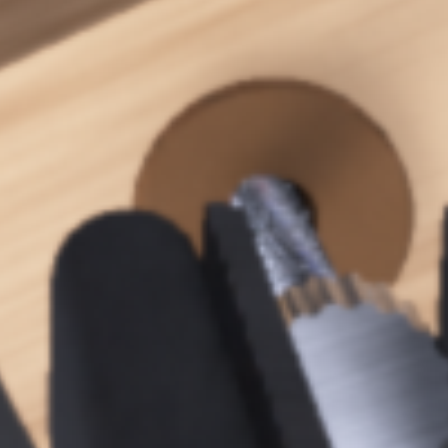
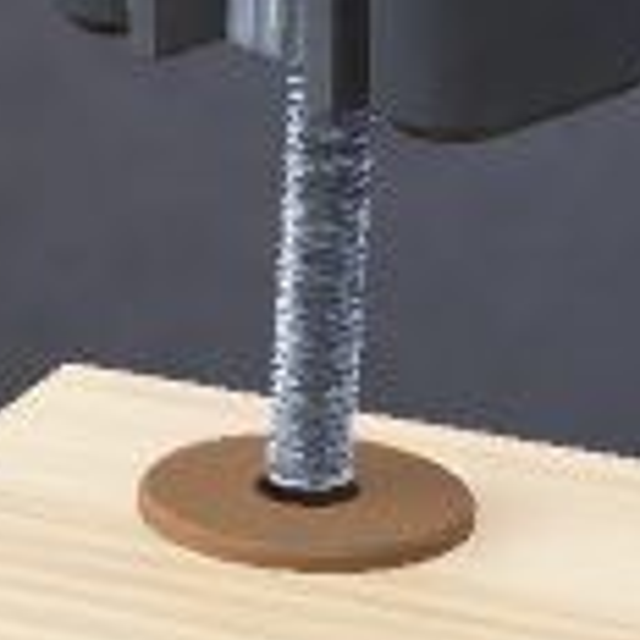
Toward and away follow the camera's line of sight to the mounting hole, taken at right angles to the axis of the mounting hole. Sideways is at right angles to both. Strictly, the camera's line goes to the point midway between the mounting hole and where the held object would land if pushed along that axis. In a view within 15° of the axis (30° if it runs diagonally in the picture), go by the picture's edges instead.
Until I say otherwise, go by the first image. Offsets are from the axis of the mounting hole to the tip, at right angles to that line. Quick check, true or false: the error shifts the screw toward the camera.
True
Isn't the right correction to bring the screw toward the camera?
No
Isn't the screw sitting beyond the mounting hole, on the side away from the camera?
No
